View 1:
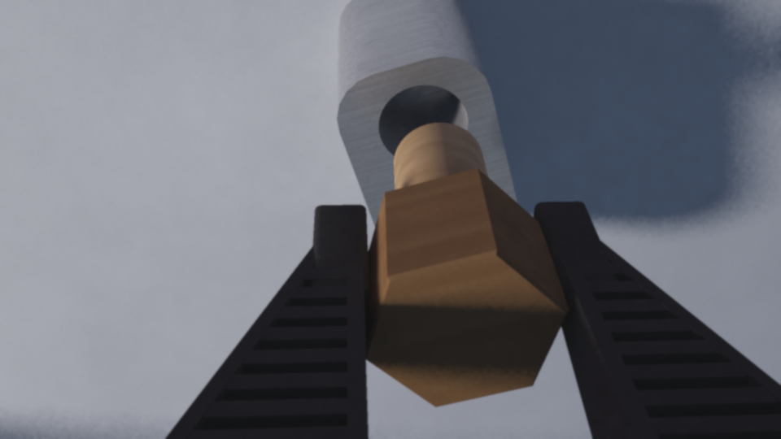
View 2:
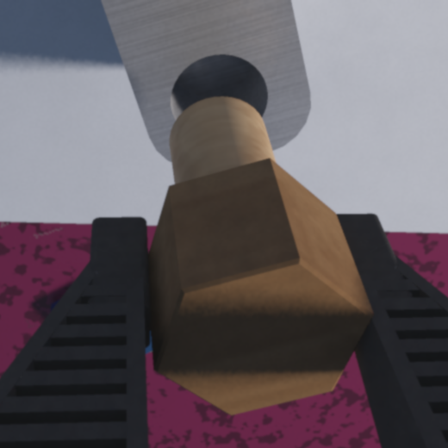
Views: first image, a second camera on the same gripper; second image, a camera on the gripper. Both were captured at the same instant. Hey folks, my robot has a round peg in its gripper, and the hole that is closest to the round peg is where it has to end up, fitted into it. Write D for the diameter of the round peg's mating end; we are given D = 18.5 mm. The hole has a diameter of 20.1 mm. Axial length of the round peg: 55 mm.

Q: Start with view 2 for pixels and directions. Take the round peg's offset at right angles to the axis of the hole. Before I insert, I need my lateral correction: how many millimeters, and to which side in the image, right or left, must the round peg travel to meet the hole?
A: 1.8 mm, right
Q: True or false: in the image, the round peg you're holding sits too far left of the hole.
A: True
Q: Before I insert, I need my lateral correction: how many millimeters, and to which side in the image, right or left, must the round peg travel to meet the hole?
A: 1.8 mm, right
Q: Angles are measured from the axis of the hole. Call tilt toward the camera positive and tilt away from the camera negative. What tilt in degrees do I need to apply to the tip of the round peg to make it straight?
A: -3.2°
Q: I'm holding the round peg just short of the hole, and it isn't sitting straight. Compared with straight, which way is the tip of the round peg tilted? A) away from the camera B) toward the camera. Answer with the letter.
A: B
